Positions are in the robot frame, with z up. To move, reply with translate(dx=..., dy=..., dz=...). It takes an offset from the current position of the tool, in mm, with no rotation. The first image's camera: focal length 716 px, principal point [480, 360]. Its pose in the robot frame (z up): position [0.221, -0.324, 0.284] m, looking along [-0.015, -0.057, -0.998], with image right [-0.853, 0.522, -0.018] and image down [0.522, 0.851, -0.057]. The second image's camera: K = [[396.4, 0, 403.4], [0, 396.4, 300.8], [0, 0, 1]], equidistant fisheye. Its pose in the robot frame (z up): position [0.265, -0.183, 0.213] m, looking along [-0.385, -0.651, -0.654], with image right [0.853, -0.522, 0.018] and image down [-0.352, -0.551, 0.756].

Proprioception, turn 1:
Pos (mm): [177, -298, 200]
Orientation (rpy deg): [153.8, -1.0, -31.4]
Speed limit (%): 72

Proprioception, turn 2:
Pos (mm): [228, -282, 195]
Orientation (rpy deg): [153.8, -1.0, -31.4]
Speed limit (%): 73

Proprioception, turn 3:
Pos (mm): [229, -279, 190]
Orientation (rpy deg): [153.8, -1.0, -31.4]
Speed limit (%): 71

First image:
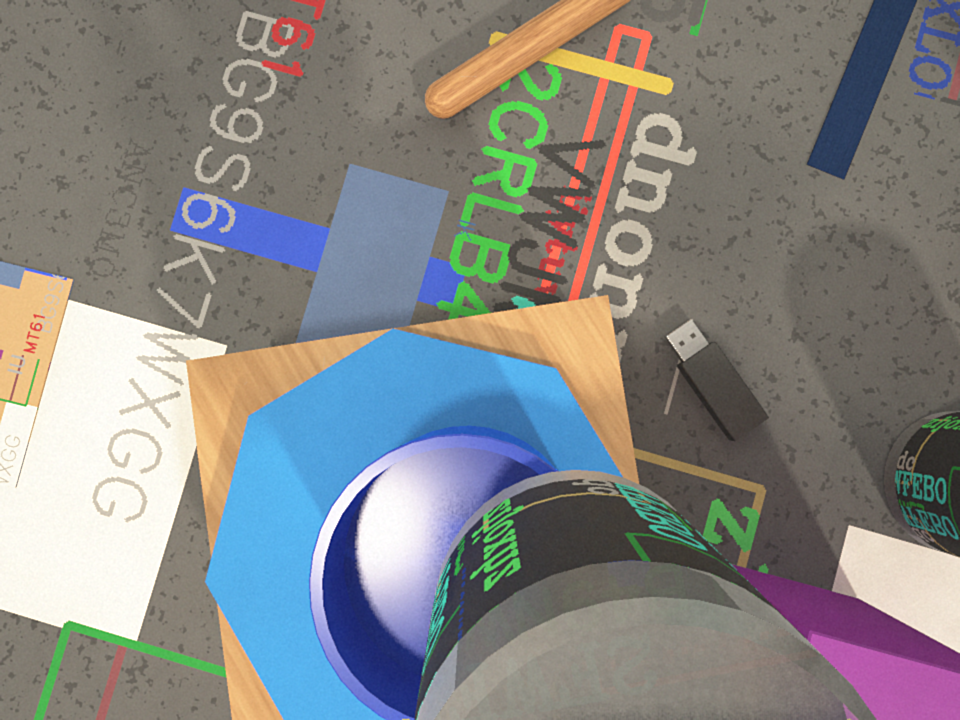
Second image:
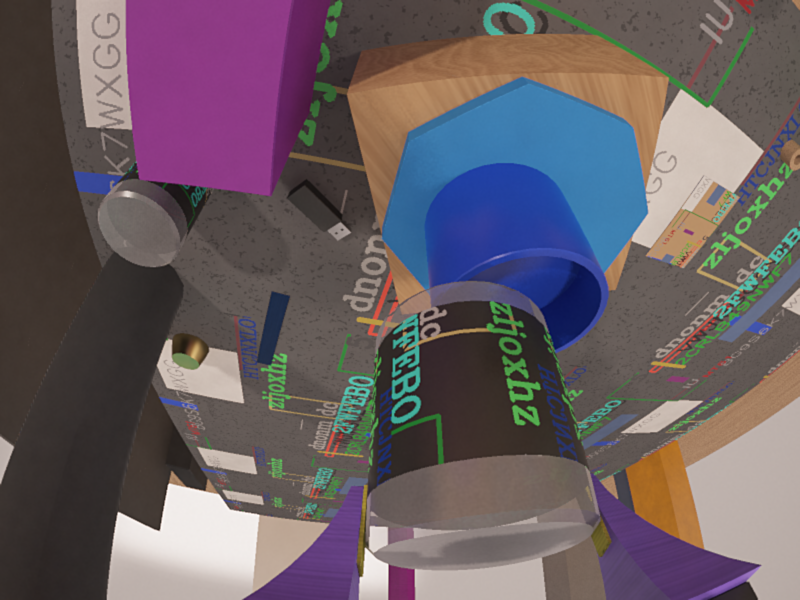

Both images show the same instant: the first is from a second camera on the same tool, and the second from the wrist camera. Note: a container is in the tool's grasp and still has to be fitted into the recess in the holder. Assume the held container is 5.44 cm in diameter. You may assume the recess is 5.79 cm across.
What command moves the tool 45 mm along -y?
translate(dx=0, dy=-45, dz=0)
